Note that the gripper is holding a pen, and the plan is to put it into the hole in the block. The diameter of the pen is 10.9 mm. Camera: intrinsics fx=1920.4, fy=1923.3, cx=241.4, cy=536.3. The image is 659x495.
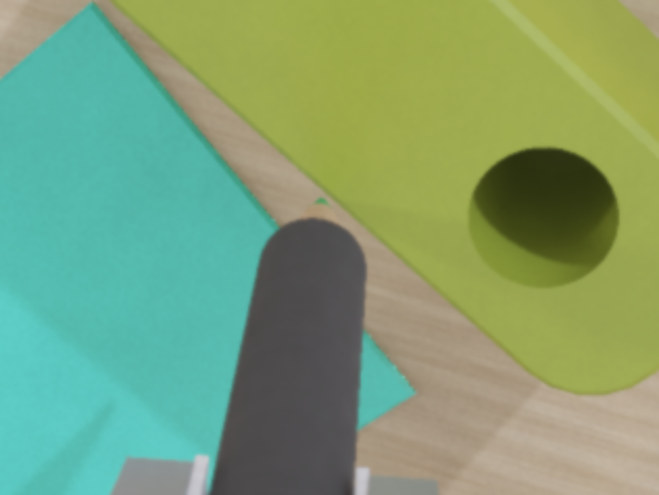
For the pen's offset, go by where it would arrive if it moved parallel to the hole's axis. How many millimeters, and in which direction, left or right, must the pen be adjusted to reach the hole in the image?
23.8 mm, right

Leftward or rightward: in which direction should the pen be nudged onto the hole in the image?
Rightward

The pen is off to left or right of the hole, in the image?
Left

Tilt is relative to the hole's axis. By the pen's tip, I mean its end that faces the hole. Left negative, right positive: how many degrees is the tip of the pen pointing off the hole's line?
-5°

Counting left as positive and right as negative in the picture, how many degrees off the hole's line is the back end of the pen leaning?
-5°

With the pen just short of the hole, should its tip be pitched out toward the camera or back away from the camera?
Out toward the camera

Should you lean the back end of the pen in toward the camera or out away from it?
away

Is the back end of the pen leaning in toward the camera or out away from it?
toward
